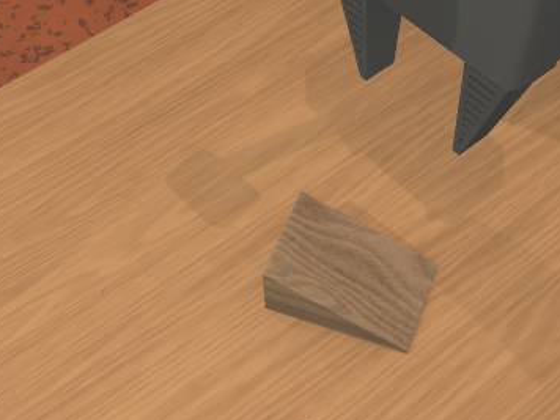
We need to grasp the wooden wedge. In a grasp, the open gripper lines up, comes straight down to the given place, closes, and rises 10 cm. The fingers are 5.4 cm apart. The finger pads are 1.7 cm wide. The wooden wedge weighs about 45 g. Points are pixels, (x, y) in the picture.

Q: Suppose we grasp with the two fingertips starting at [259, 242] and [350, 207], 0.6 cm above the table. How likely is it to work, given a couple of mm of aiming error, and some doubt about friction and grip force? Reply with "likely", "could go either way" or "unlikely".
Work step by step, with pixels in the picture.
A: Way in: clear.
The fingers overlap it by 2.7 cm from their tips.
They meet a corner or a slope.
That's too steep for friction to hold.
Answer: unlikely
